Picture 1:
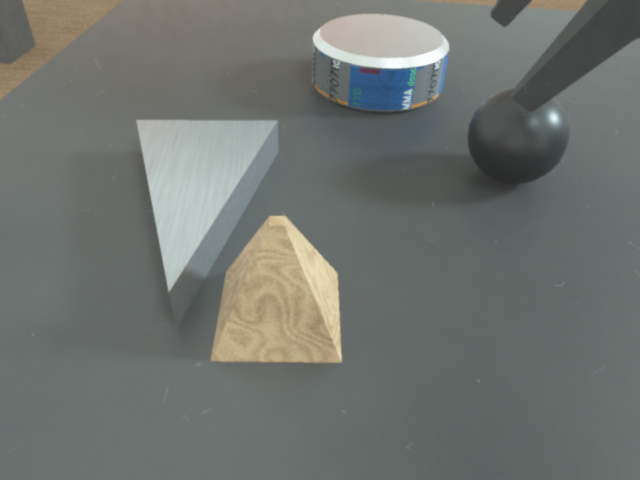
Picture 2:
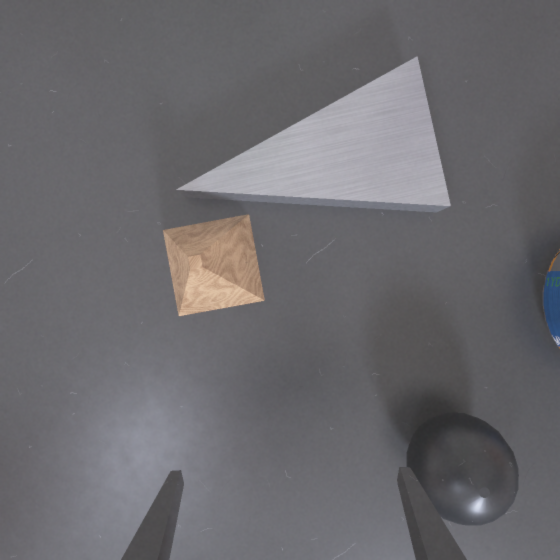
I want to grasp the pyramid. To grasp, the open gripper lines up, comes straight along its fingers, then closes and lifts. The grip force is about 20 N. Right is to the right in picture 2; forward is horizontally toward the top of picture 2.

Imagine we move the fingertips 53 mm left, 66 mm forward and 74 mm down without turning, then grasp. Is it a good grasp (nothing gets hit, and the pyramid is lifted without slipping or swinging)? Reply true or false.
true
